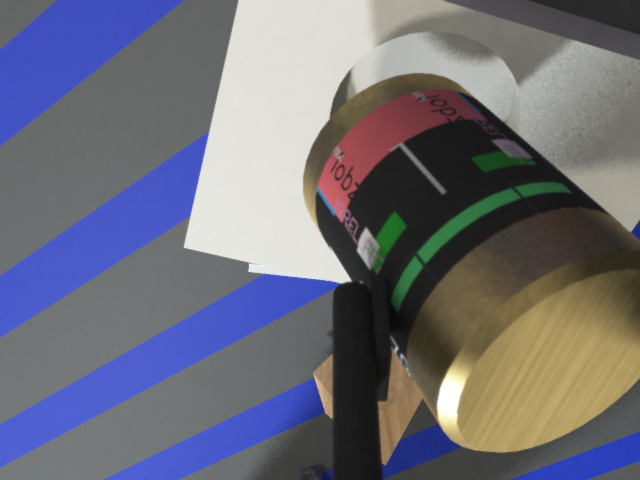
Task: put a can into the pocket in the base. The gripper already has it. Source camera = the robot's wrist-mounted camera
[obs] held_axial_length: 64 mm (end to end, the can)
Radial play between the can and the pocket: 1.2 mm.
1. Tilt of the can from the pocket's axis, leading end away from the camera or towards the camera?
towards
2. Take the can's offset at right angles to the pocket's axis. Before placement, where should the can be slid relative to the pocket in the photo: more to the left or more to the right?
It should be slid more to the right.
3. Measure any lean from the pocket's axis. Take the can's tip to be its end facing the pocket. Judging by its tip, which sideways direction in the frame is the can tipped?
Left
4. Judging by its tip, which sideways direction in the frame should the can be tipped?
Right
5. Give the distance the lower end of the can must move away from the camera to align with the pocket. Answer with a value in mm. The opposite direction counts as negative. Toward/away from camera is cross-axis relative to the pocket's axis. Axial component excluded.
3
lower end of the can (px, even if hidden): x=392, y=161
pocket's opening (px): x=424, y=123
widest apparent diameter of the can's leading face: 181 px
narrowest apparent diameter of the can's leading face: 134 px
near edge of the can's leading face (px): x=380, y=84
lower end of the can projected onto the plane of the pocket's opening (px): x=387, y=120
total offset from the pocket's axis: 9 mm
